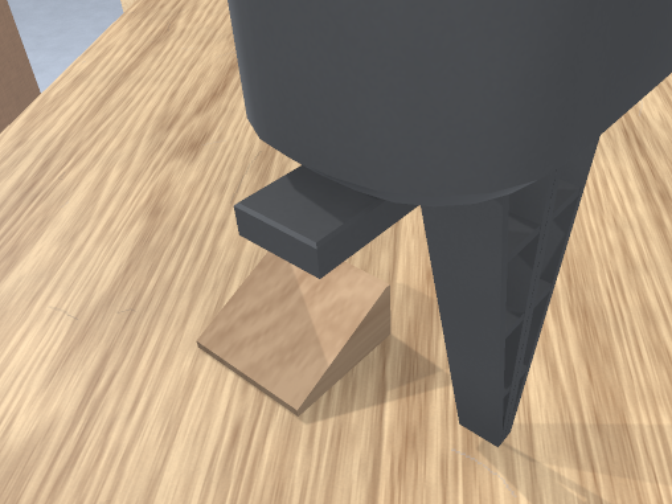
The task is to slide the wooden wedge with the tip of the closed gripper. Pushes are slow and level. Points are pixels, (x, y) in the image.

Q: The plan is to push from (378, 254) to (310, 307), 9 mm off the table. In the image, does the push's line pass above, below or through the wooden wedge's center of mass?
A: Through it

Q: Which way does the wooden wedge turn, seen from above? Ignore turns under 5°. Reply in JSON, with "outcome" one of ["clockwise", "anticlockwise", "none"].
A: {"outcome": "none"}
